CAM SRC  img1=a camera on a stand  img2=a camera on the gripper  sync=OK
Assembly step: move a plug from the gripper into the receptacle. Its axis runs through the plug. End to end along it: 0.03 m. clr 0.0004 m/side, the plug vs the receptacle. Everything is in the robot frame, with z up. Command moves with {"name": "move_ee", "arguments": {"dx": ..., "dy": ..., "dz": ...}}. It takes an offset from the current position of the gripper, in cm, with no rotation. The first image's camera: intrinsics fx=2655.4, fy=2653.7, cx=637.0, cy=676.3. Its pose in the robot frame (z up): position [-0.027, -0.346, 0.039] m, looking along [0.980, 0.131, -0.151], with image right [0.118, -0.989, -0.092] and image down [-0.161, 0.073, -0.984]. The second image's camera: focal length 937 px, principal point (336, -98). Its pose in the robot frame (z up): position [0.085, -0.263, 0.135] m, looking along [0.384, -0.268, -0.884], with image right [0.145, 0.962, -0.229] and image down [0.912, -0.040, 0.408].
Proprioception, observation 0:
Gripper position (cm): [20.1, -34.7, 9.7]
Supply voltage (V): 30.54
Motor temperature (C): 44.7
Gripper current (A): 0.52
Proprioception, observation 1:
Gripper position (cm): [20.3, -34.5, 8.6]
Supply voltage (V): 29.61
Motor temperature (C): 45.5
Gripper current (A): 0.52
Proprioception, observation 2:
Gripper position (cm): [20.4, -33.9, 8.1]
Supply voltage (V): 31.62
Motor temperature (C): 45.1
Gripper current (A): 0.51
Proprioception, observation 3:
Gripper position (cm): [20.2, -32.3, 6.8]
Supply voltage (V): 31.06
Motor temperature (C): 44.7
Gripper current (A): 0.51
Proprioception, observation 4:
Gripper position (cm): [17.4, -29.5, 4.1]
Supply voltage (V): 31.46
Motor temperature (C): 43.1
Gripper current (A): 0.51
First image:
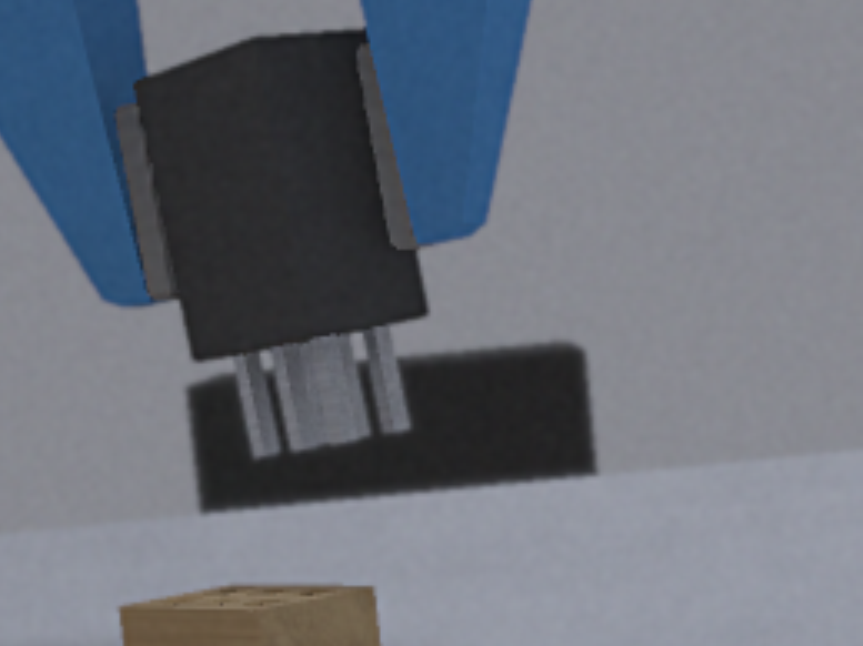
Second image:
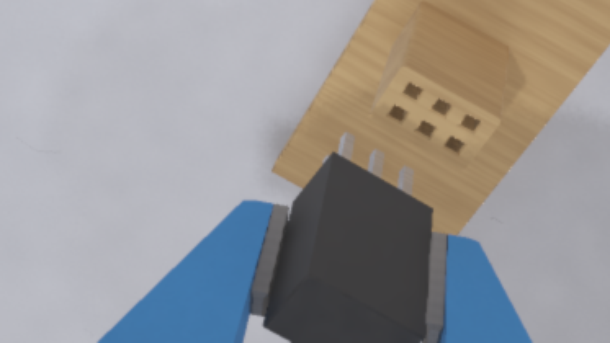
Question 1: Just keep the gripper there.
{"name": "move_ee", "arguments": {"dx": 0.0, "dy": 0.0, "dz": 0.0}}
